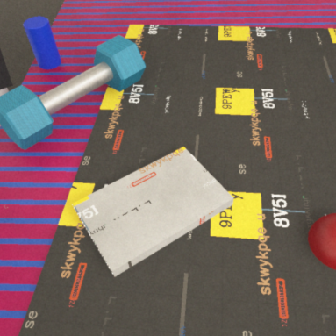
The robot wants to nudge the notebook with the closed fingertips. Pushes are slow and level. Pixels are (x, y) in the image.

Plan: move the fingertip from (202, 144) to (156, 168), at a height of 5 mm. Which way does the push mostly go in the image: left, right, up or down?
left

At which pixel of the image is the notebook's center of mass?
(153, 204)

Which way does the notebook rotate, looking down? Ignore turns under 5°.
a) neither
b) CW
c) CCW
c
